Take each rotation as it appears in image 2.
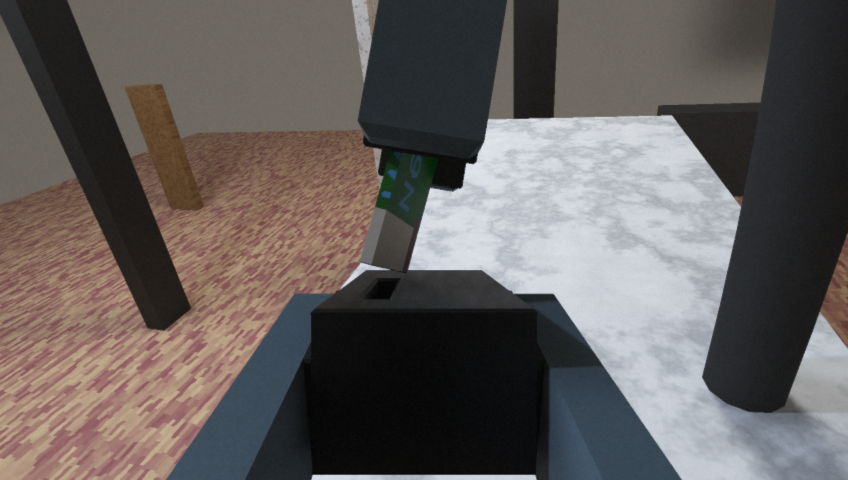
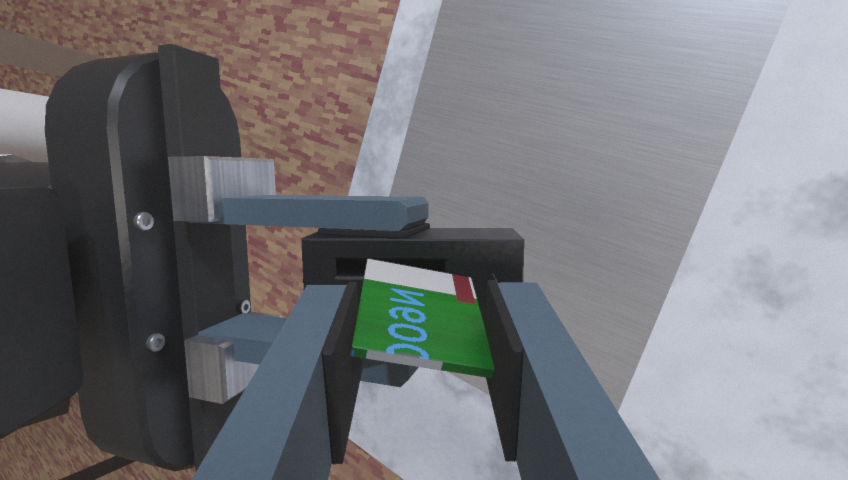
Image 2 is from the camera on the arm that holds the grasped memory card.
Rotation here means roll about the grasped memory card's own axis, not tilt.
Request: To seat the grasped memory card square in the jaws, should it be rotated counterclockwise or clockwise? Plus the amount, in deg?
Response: counterclockwise, 13°
